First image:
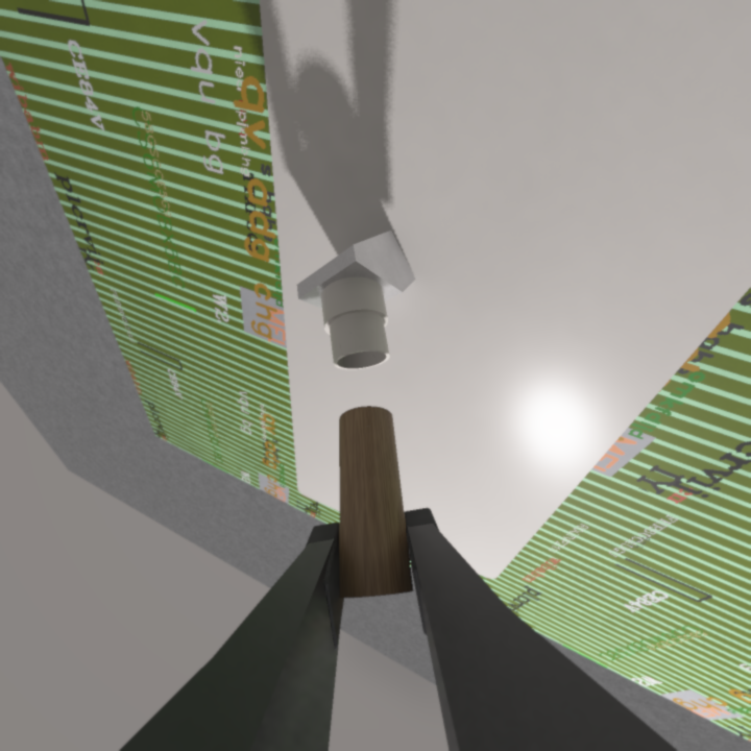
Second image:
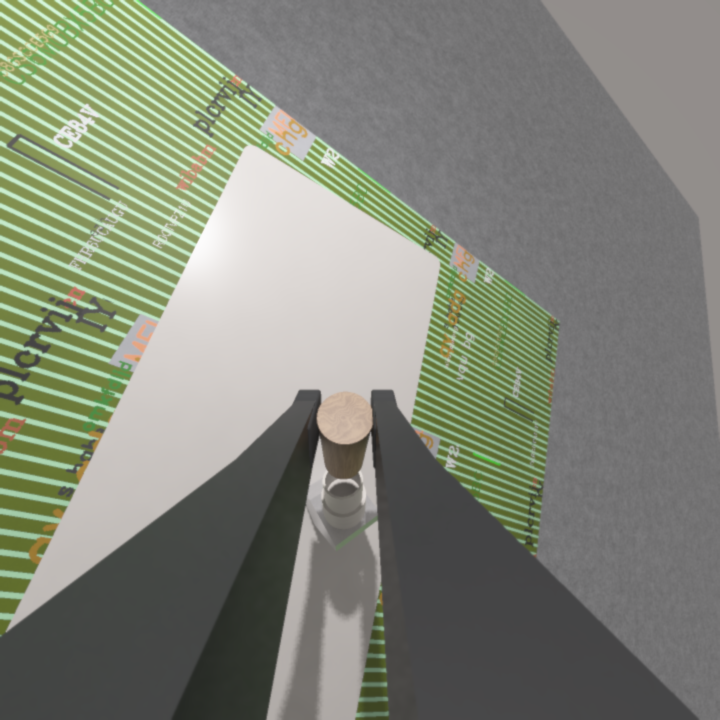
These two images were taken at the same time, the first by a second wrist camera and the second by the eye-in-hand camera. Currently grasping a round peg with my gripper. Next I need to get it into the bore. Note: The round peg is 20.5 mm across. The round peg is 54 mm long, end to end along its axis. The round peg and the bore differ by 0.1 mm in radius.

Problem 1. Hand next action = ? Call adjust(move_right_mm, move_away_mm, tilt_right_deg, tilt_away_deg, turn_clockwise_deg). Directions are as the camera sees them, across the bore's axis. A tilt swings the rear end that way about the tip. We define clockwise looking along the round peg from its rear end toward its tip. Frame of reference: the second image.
adjust(-1.2, 3.6, -1, 20, 0)
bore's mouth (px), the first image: (361, 360)
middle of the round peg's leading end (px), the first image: (366, 419)
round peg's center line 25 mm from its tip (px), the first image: (370, 487)
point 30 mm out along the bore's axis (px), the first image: (372, 433)
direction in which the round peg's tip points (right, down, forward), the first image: [-0.07, -0.82, 0.57]
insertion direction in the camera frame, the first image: [-0.15, -0.95, 0.27]
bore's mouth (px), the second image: (342, 479)
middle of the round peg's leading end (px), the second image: (343, 458)
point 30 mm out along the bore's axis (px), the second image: (340, 446)
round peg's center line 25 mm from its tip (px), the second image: (344, 442)
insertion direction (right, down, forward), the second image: [0.00, 0.82, 0.58]
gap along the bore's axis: 24.6 mm
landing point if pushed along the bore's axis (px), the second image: (345, 485)
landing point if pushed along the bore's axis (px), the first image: (357, 358)
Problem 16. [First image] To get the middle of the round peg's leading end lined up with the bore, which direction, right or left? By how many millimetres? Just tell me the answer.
1.8 mm right
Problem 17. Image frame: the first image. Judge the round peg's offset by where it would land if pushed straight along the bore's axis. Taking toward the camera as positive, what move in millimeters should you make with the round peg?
-3.4 mm
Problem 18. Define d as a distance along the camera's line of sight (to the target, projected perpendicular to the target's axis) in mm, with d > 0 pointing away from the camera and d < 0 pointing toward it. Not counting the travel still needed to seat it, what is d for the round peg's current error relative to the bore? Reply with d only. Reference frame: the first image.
-3.4
